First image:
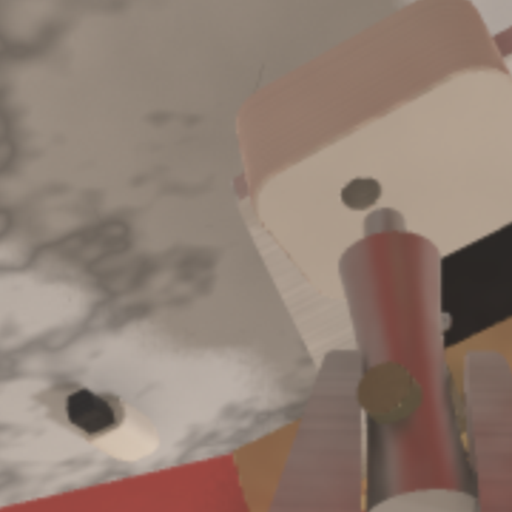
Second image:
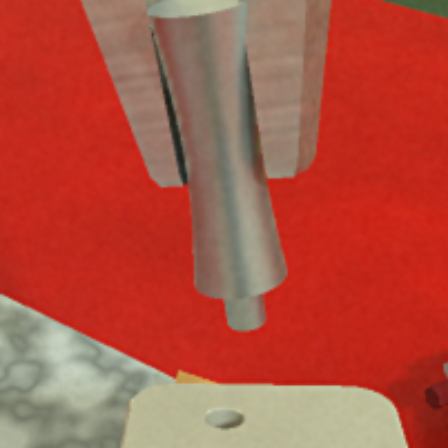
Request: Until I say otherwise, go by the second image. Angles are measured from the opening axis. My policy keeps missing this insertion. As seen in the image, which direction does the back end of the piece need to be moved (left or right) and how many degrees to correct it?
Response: Right, 9 degrees

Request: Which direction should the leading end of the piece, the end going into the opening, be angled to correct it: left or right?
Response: left

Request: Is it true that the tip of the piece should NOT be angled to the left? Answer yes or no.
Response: no

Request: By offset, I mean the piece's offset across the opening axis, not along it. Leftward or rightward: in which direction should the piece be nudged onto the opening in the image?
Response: Leftward

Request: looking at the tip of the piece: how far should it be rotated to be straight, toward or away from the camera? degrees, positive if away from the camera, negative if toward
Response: -4°

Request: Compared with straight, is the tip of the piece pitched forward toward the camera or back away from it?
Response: The tip is pitched back away from the camera.

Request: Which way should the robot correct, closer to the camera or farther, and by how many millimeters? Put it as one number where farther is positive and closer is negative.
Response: -5 mm
